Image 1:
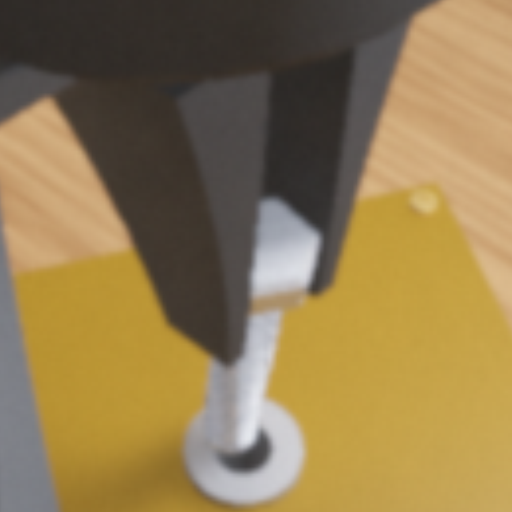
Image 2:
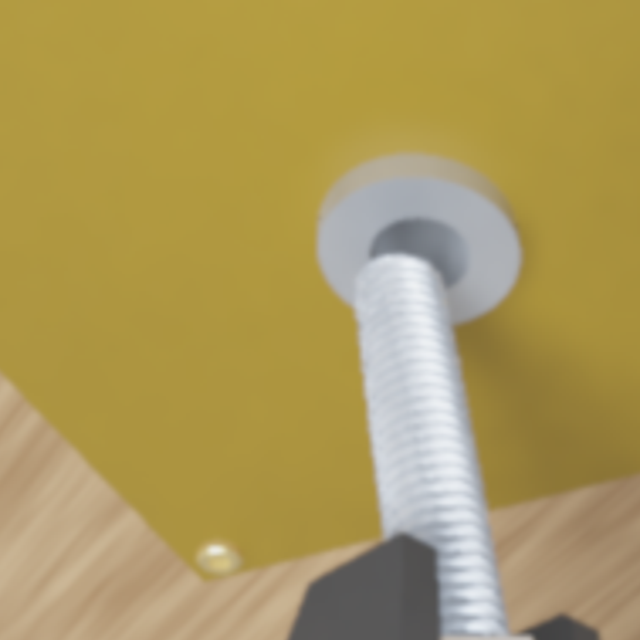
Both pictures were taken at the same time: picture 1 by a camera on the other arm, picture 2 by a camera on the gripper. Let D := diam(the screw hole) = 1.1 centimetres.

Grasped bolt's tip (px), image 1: [228, 428]
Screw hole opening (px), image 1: [243, 447]
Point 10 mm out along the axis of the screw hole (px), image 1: [243, 419]
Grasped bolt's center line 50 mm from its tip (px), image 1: [252, 291]
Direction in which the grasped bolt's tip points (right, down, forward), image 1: [-0.05, 0.59, 0.81]
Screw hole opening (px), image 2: [420, 256]
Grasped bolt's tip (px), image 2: [399, 288]
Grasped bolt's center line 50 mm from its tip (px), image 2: [453, 632]
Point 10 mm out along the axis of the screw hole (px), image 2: [423, 319]
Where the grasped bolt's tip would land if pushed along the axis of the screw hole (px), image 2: [399, 276]
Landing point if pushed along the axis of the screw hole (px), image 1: [228, 434]
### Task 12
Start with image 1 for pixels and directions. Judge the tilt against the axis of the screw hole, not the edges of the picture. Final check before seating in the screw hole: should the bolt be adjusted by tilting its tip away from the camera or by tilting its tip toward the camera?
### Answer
It should be adjusted by tilting its tip 5° toward the camera.
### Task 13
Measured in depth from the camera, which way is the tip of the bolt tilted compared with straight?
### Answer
Away from the camera
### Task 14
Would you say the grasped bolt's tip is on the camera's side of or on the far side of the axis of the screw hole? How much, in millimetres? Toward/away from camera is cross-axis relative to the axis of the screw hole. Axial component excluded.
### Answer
Far side, 3 mm
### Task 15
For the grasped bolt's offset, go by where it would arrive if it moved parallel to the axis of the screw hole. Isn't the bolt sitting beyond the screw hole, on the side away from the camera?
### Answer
Yes
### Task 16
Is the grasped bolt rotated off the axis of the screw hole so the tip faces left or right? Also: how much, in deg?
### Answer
Left, 5 deg
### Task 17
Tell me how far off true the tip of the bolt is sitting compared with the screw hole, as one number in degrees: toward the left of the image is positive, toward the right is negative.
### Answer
5°
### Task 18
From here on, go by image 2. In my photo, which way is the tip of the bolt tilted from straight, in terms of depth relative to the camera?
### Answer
Away from the camera
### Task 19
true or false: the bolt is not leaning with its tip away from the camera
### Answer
false
